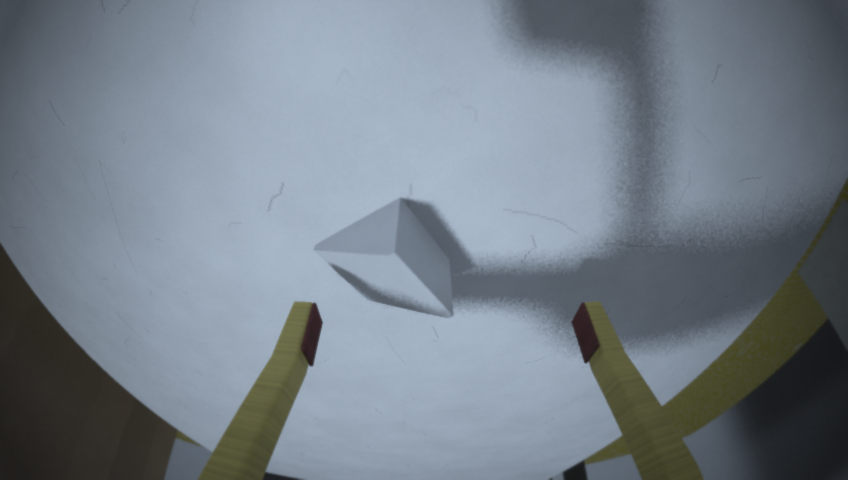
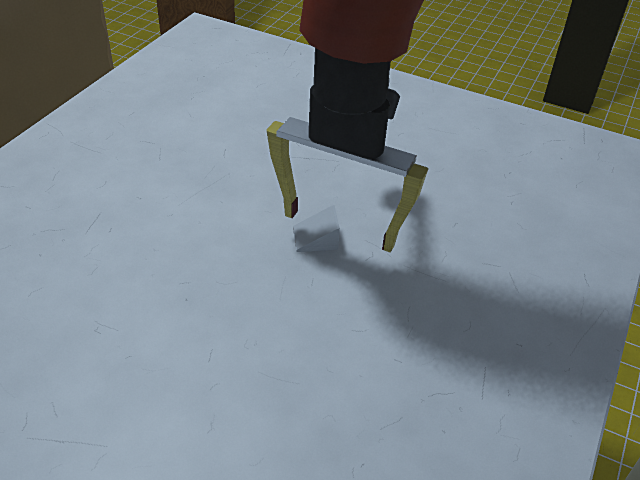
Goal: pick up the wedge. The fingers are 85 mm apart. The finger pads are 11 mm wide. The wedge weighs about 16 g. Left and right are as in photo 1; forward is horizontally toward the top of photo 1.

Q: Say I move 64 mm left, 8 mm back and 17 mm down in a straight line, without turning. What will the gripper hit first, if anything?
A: The wedge
